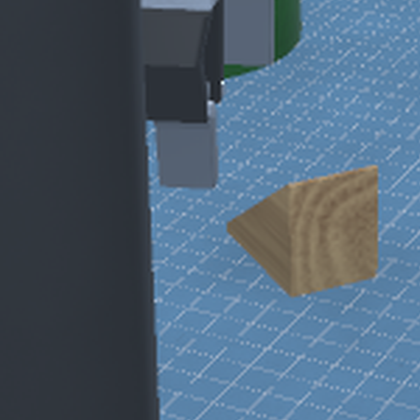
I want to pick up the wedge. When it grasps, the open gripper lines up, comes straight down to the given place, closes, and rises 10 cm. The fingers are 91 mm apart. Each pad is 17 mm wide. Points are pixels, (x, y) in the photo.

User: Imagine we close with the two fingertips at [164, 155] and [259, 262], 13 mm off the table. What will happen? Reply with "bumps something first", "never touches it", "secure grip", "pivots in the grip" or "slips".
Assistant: bumps something first
